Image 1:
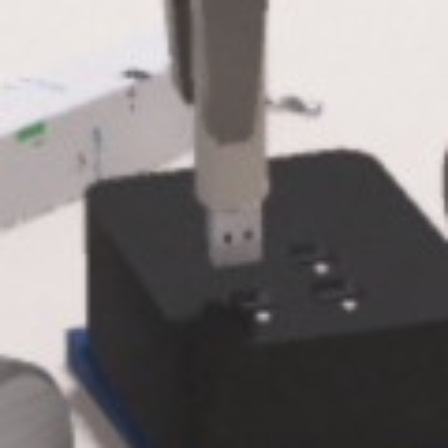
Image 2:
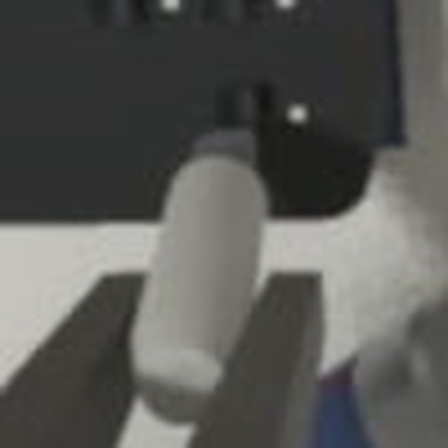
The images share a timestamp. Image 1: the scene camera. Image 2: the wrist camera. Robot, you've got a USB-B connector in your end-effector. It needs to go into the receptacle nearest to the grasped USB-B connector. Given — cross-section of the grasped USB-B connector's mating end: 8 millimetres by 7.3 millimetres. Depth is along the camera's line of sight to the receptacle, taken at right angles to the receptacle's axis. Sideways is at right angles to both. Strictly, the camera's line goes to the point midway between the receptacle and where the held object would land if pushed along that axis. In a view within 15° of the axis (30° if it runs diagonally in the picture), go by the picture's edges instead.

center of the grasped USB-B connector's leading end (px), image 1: (232, 253)
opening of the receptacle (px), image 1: (250, 301)
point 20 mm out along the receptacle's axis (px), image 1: (250, 196)
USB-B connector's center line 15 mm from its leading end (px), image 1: (231, 179)
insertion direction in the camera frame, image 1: [0.09, 0.92, 0.39]
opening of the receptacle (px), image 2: (246, 113)
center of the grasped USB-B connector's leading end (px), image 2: (227, 159)
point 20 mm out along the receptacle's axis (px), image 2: (217, 172)
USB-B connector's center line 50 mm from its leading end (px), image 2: (185, 371)
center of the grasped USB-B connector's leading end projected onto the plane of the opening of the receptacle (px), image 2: (240, 134)
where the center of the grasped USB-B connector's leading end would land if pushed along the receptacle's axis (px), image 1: (232, 300)
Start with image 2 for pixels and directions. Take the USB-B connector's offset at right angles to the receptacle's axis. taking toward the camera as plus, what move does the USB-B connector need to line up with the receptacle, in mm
+3.0 mm
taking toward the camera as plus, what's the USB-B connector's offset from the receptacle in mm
-3.0 mm
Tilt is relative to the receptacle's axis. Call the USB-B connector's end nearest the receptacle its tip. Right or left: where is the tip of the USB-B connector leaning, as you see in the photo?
left
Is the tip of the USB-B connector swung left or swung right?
It's swung left.
